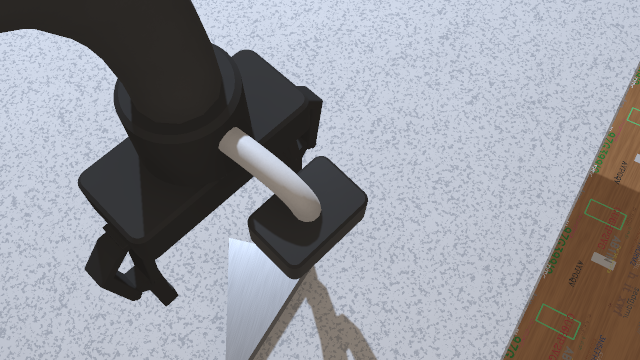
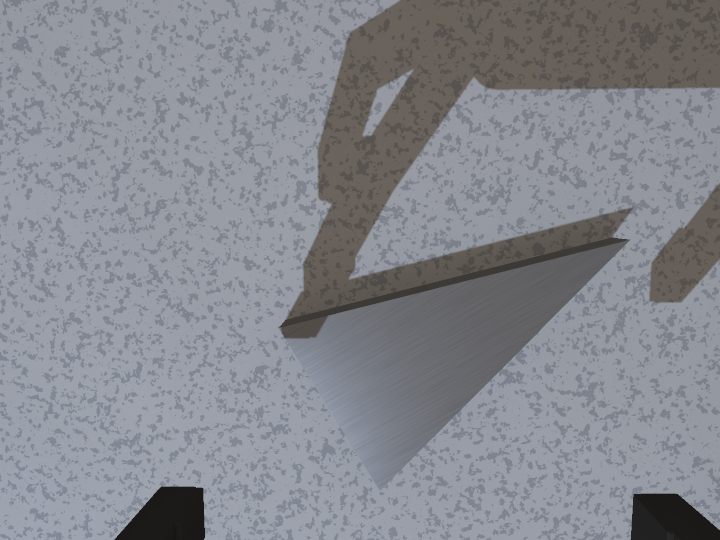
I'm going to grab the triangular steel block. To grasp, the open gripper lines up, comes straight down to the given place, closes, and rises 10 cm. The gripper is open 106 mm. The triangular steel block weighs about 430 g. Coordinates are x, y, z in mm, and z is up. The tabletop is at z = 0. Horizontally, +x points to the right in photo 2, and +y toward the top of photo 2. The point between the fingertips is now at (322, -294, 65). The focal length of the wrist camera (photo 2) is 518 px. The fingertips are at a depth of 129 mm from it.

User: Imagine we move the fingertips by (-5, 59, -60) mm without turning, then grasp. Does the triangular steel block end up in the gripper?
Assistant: No

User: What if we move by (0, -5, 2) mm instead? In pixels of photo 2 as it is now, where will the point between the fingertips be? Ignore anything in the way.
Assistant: (415, 538)

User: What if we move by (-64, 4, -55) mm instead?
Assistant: (223, 413)

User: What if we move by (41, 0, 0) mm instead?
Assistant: (580, 518)

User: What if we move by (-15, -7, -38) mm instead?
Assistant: (360, 465)
